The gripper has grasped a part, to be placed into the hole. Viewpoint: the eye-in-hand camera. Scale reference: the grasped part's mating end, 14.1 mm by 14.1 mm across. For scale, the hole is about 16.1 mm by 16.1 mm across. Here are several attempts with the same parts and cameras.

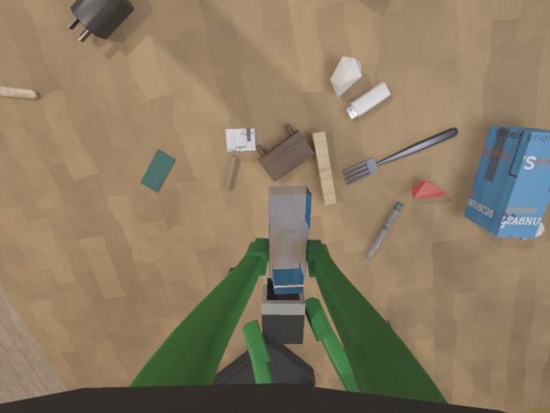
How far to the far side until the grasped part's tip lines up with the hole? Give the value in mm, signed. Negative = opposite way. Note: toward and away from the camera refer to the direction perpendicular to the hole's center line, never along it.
4.6
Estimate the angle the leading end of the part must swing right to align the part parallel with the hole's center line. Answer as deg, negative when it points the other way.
0
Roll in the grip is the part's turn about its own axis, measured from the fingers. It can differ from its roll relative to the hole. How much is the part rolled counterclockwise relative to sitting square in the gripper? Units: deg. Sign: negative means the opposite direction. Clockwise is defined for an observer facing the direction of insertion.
8
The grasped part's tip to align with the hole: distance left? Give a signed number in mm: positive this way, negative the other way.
2.1
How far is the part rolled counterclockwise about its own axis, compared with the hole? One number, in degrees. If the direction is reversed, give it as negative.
5
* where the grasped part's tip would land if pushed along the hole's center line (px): x=286, y=294

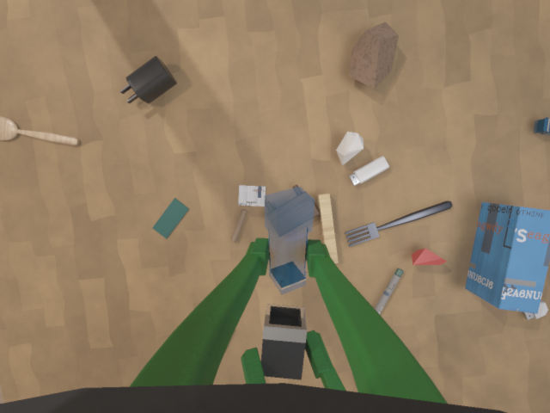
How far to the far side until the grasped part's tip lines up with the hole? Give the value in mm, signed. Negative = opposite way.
2.1
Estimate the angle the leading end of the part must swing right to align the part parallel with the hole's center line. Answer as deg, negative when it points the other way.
-3
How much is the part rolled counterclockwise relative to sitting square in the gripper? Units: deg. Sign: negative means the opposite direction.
29
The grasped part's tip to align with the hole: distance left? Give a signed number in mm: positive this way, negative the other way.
-0.8
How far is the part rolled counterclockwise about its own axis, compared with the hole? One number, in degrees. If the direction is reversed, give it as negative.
29
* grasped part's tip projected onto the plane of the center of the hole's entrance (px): x=283, y=317

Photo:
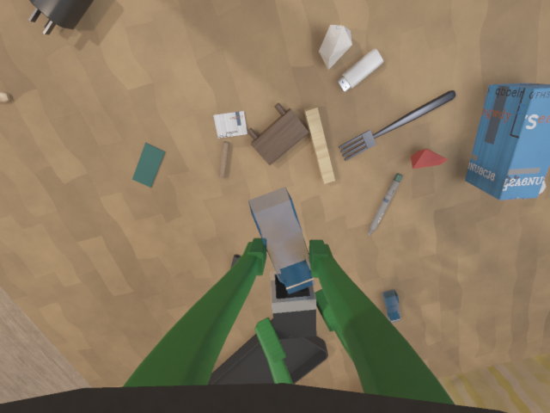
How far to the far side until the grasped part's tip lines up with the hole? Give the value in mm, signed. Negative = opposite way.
-0.7
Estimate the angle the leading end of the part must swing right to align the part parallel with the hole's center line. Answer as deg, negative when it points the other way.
-12
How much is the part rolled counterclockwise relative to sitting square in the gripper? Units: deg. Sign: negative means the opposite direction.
14
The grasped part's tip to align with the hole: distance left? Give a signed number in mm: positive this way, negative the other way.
3.7
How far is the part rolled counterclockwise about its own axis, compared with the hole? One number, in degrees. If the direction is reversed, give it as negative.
8
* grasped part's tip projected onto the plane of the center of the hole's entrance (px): x=298, y=283

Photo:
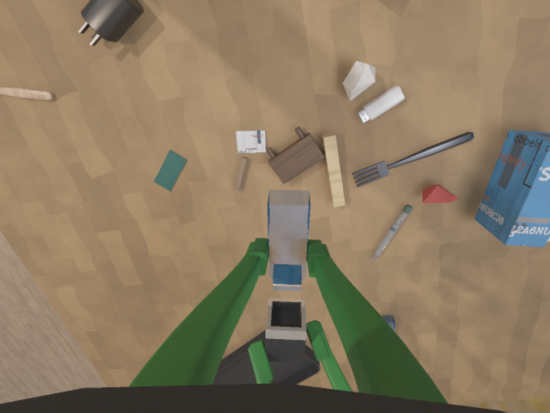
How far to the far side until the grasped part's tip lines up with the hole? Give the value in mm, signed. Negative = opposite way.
0.0
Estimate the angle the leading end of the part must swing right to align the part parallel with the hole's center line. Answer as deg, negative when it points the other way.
0
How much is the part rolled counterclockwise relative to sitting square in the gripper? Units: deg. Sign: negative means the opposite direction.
0
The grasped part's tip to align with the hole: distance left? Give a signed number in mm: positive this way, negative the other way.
0.0
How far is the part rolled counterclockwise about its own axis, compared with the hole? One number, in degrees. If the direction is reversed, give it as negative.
0
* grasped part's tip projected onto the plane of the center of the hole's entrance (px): x=286, y=313

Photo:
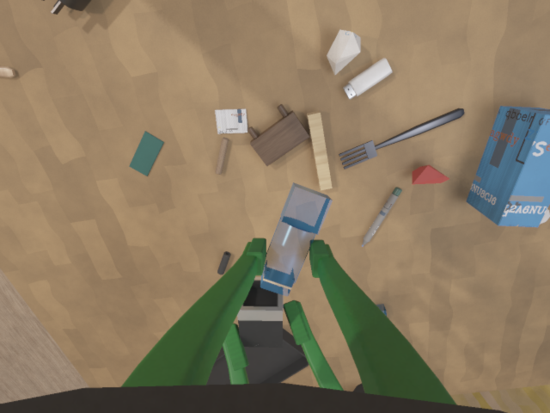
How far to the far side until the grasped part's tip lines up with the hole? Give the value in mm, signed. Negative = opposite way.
0.4
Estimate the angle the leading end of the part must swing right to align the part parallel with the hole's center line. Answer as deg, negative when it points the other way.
22
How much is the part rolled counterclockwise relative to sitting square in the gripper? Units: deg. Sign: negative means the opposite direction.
4
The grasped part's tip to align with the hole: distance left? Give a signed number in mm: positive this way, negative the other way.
6.4
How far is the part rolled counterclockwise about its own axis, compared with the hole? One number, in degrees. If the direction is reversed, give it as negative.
-2
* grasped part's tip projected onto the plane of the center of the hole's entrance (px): x=273, y=292

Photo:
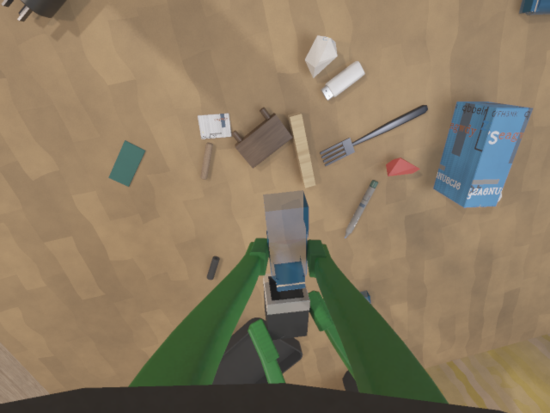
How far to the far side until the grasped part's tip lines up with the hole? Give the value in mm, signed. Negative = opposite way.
0.8
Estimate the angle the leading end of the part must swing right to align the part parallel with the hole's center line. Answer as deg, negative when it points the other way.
-3
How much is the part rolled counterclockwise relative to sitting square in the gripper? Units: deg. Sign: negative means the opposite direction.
9
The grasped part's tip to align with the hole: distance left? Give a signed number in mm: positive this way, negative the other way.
2.0
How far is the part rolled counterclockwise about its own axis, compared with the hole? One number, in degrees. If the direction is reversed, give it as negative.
-1
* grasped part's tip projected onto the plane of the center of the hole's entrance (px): x=289, y=287

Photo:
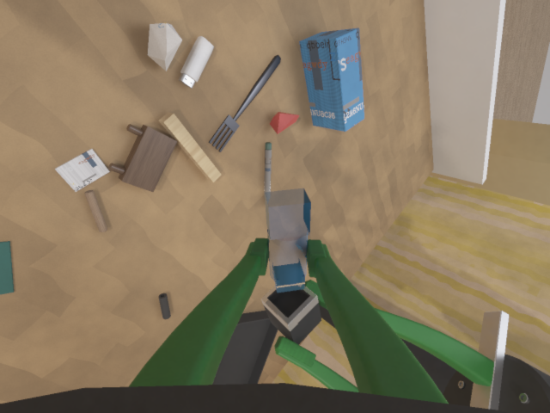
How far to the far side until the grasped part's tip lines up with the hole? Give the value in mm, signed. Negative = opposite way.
-1.8
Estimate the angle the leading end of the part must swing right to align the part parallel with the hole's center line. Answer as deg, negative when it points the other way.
11
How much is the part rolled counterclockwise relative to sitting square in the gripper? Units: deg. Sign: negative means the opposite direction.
12
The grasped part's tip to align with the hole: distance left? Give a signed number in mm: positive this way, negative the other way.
2.3
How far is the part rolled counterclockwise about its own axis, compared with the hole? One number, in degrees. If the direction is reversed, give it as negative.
-32
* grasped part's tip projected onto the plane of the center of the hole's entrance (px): x=291, y=292

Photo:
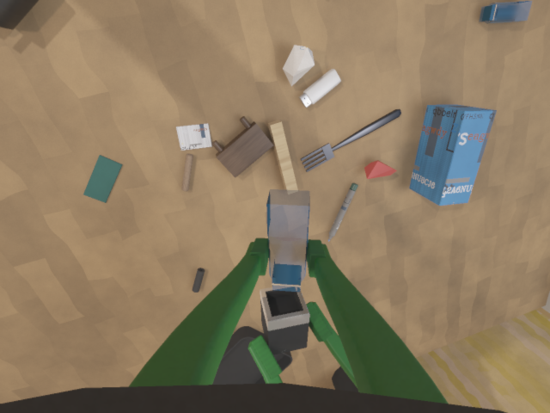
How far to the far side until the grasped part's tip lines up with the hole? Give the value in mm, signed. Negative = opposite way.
-1.9
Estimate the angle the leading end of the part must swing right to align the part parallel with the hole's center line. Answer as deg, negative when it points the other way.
0
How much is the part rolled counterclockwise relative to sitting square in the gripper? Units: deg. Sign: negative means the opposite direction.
-3
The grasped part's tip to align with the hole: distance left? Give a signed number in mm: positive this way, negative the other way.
1.6
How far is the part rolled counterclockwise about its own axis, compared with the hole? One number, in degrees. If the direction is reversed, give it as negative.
-18
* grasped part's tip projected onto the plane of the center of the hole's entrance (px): x=286, y=298
